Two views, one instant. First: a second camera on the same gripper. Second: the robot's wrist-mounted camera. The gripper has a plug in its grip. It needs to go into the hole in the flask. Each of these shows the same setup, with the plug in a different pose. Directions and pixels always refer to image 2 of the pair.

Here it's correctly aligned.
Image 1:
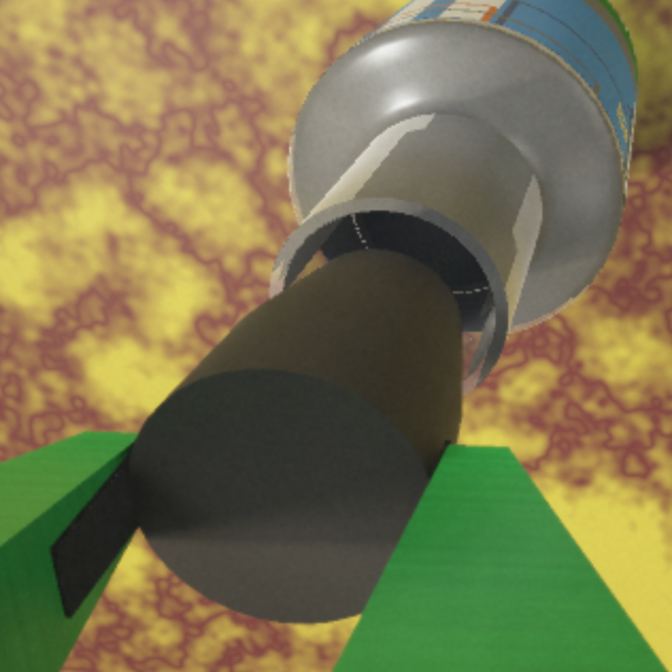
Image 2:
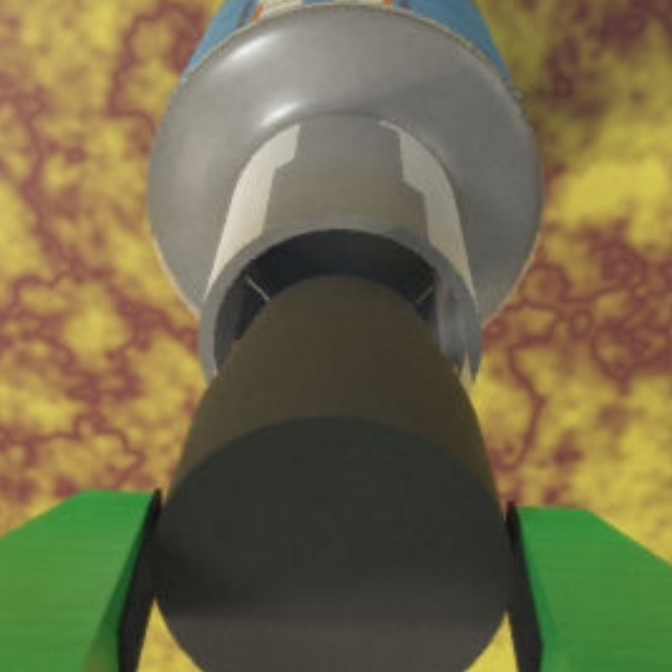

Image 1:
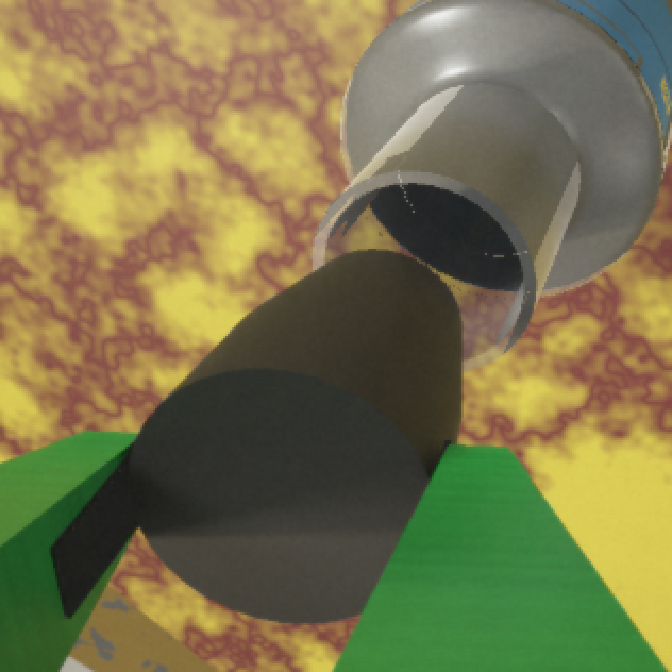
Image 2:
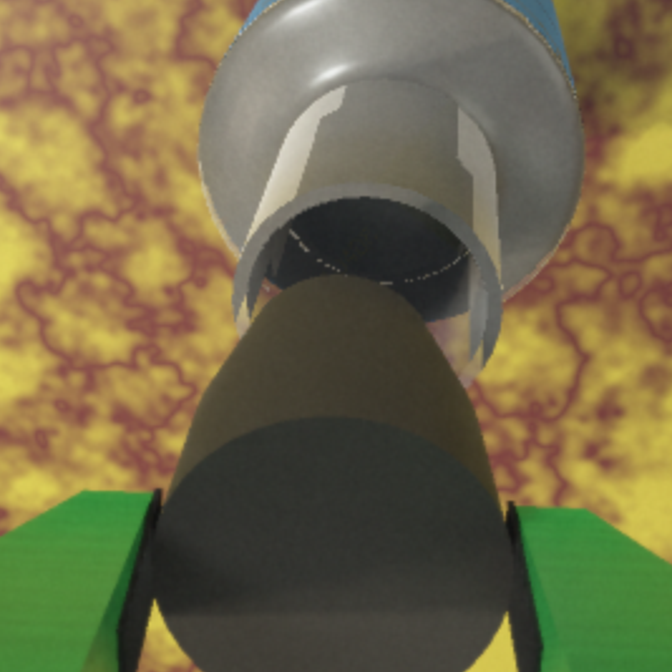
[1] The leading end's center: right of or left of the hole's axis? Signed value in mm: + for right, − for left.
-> -2.1

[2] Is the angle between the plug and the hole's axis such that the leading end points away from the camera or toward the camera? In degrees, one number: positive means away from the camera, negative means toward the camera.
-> 4
